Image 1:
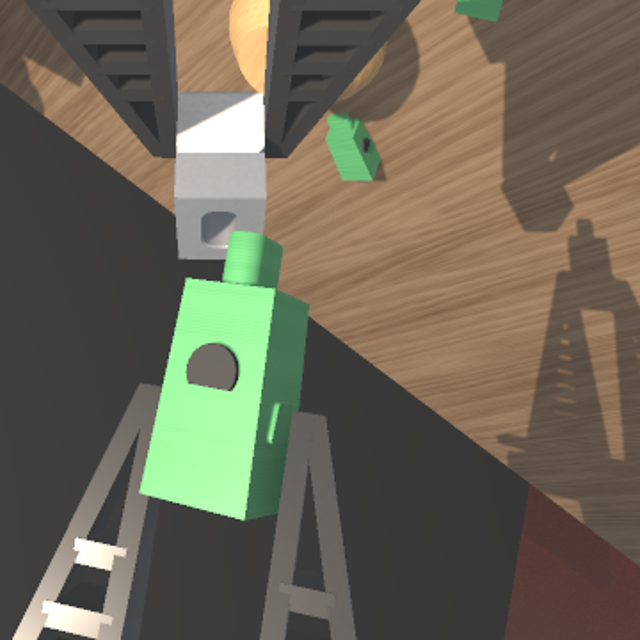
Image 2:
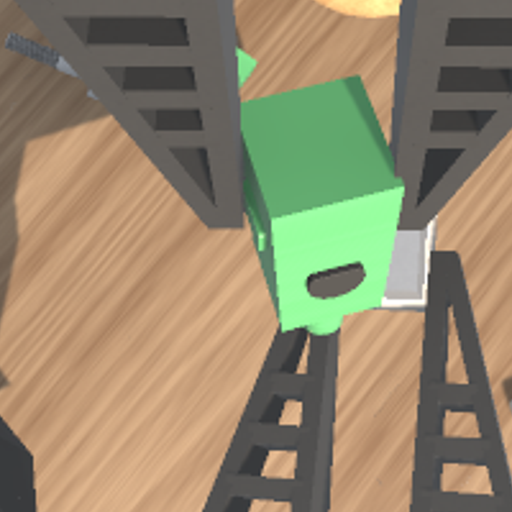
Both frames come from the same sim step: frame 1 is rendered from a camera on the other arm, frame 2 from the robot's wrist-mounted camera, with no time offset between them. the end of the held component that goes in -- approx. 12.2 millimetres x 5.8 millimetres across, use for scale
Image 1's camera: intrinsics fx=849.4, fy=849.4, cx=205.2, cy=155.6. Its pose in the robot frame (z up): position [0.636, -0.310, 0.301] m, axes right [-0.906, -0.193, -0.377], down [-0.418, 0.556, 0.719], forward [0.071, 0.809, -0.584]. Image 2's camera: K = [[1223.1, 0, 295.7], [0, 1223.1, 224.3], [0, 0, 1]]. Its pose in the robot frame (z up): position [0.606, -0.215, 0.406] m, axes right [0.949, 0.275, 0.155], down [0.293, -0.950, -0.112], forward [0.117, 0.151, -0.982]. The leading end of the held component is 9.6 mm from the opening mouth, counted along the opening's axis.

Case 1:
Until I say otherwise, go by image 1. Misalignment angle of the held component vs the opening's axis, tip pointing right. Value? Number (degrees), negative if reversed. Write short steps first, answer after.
Tip at (257, 239)
30 mm back along its center line: (226, 438)
If it were straight, that would be at (262, 433)
The difference has a component of 35.3 px left
At about 7.07 px/mm, that's 35.3 / 7.07 = 5.0 mm
Its rear end leans asin(5.0 / 30) = 10° that way, so its tip points right
So: 10
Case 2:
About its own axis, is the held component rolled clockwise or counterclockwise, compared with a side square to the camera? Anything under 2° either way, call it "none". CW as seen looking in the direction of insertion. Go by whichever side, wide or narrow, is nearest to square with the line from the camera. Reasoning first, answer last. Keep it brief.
Across its tip, its midline runs from (241, 237) to (274, 240)
Square to the camera, that would run from (240, 236) to (275, 242)
So it's rolled about 23° counterclockwise
So: Counterclockwise
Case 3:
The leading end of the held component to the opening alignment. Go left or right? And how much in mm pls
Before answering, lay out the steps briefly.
Tip at (257, 239), opening at (220, 230)
Gap along the axis ≈ 9.6 mm
Pushed straight in, it lands at (256, 187)
Its miss has a component of 36.7 px right
Scale that way ≈ 5.91 px/mm
Offset = 36.7 / 5.91 = 6.2 mm
So: 6.2 mm left
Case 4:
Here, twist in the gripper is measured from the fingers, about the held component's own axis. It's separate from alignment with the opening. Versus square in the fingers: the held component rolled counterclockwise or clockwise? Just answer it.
Counterclockwise
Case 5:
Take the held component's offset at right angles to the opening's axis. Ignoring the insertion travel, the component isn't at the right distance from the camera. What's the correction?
Move it farther from the camera.
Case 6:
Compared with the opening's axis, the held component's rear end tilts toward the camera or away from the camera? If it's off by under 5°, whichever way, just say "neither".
Away
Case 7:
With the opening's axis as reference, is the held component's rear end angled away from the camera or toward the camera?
Away
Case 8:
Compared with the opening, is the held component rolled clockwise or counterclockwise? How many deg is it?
23° counterclockwise
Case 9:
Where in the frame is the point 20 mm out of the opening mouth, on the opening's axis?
(219, 337)
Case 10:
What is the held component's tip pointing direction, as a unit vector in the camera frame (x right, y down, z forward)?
[0.17, -0.96, 0.24]
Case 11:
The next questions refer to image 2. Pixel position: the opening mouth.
(371, 220)
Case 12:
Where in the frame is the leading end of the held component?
(315, 299)
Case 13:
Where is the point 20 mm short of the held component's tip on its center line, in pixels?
(316, 227)
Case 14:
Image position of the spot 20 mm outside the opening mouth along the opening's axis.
(350, 189)
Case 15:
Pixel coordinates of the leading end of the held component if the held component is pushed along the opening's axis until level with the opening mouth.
(327, 309)
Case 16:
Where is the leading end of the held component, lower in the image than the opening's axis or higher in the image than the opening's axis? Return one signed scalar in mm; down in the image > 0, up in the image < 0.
13.7
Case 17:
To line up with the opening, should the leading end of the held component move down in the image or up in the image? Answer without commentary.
Up
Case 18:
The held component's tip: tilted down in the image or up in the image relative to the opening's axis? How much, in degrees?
19° down
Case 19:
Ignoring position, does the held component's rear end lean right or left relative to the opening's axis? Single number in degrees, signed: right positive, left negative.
11
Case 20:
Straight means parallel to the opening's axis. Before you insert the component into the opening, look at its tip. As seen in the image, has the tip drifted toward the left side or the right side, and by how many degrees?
The left side, 11 degrees
